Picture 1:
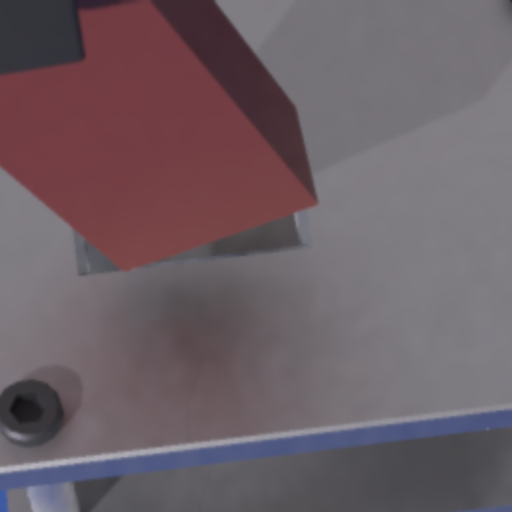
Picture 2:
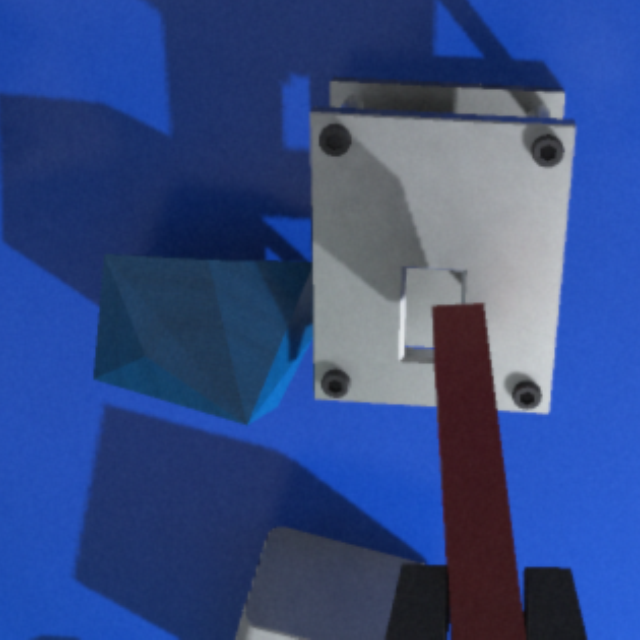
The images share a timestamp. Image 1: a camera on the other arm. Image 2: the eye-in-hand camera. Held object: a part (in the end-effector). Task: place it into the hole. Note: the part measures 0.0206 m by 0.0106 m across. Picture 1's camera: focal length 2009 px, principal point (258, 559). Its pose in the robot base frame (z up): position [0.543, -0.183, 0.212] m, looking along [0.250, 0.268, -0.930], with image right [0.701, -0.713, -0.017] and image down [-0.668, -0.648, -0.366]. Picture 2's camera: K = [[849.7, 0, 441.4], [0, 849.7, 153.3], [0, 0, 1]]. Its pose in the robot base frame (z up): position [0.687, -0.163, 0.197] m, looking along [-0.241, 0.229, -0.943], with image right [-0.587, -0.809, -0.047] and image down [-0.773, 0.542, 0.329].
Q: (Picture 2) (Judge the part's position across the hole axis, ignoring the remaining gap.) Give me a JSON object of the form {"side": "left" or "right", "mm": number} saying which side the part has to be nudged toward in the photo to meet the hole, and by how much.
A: {"side": "left", "mm": 5.8}

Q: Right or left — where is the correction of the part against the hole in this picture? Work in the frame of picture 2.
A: Left

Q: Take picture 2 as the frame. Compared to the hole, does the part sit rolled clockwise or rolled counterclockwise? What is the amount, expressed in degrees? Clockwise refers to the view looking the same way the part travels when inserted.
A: counterclockwise, 3.3 degrees

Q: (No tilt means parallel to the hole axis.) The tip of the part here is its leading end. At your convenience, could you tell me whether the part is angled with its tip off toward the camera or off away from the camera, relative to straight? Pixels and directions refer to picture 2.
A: Toward

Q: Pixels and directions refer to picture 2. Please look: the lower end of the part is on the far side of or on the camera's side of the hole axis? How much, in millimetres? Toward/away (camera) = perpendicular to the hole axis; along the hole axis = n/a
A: camera's side, 2.6 mm

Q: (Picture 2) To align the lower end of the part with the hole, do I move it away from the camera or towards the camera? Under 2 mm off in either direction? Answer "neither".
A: away

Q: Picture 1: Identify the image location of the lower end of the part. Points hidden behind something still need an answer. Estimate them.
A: (213, 194)

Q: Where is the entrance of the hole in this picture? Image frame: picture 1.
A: (187, 201)

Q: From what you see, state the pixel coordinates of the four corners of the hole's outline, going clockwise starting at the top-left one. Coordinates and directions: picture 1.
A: (75, 163), (286, 138), (302, 240), (86, 266)

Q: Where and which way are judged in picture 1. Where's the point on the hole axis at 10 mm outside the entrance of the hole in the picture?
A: (182, 148)

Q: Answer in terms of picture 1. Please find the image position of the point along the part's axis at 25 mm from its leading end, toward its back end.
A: (114, 89)

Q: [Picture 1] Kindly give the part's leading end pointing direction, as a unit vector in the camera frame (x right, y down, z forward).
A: [0.33, 0.20, 0.92]

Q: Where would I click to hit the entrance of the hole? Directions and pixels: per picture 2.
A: (432, 316)

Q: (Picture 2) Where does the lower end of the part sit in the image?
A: (457, 333)

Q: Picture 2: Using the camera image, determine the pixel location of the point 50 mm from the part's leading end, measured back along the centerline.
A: (479, 572)

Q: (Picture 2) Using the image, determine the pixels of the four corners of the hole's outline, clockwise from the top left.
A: (405, 270), (462, 273), (457, 361), (403, 358)

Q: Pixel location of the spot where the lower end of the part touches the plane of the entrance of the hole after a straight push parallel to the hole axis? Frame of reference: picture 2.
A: (459, 308)

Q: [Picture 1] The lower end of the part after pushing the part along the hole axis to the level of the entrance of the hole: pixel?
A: (217, 248)

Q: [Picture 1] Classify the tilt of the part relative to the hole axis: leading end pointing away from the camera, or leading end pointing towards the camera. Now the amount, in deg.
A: away, 7.8 degrees

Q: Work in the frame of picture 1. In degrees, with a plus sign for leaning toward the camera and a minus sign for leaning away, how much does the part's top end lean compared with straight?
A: +7.8°
